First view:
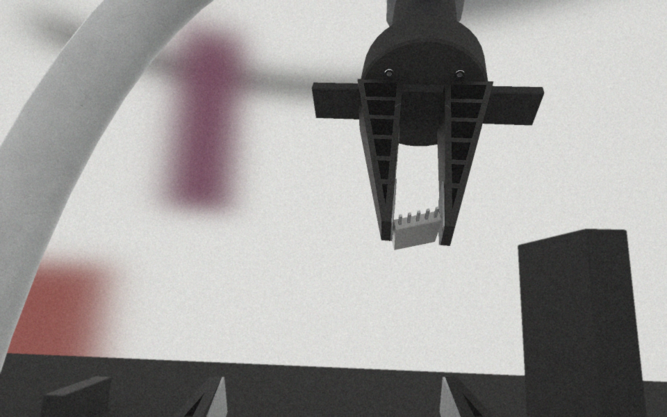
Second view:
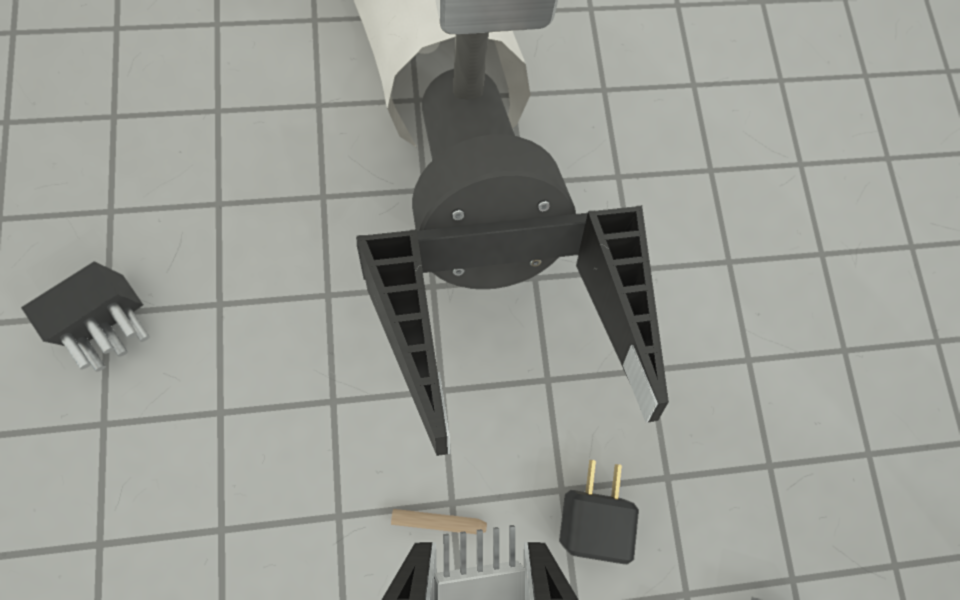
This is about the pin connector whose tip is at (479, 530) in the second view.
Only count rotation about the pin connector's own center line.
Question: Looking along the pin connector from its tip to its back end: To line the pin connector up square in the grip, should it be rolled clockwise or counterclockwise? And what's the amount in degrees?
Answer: clockwise, 17 degrees
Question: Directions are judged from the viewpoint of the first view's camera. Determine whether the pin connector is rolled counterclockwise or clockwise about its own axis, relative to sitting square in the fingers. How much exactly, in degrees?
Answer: counterclockwise, 17 degrees
